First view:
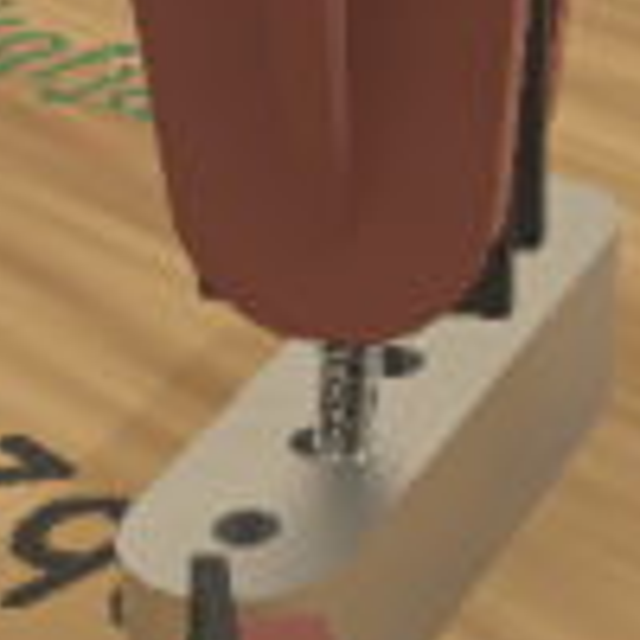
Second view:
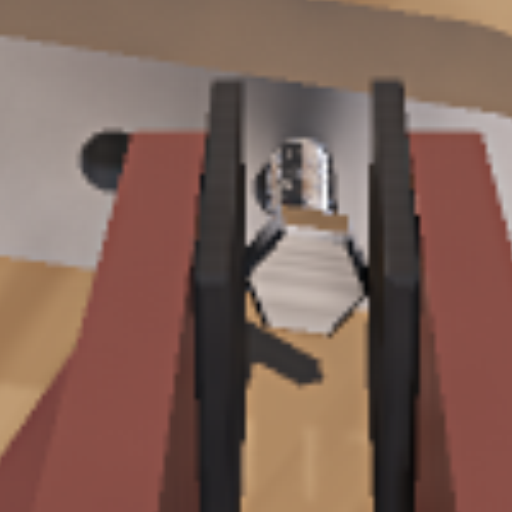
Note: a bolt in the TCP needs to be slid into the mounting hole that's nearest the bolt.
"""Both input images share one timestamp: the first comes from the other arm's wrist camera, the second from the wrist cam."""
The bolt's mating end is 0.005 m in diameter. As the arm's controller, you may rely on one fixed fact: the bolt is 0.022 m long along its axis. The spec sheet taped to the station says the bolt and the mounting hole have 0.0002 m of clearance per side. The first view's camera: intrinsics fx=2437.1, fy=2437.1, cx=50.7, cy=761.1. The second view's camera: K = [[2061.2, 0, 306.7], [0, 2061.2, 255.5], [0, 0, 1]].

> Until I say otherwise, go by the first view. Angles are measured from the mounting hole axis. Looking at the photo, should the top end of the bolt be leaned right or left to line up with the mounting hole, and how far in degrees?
Left, 5°

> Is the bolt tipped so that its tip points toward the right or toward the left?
Its tip points toward the left.

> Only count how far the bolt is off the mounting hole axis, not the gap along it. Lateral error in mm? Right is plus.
1.7 mm

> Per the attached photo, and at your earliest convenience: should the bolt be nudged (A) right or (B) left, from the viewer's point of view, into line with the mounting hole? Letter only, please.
B

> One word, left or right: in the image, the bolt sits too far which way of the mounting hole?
right

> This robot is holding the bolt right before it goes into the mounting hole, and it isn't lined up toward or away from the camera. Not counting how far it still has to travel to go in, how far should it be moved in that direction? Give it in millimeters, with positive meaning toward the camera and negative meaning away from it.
-1.6 mm
